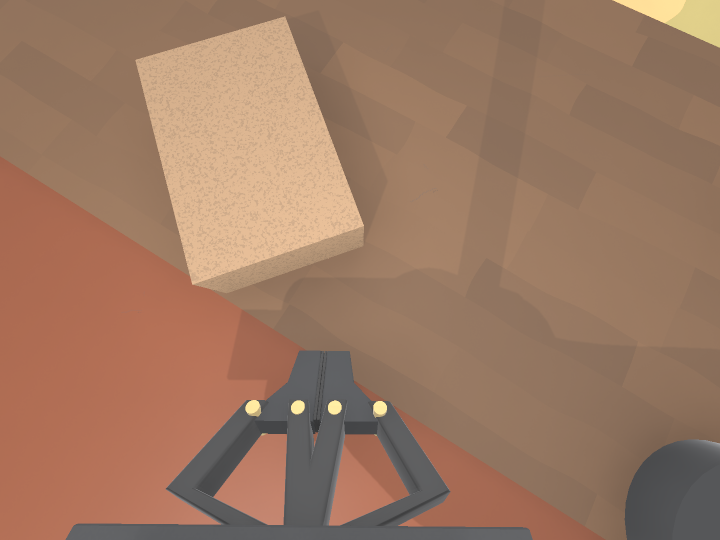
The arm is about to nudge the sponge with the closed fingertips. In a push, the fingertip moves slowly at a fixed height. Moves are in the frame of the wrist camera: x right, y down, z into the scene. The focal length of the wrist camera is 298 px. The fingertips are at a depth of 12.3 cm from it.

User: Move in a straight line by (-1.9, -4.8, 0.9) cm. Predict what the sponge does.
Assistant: It slides along with almost no turn.
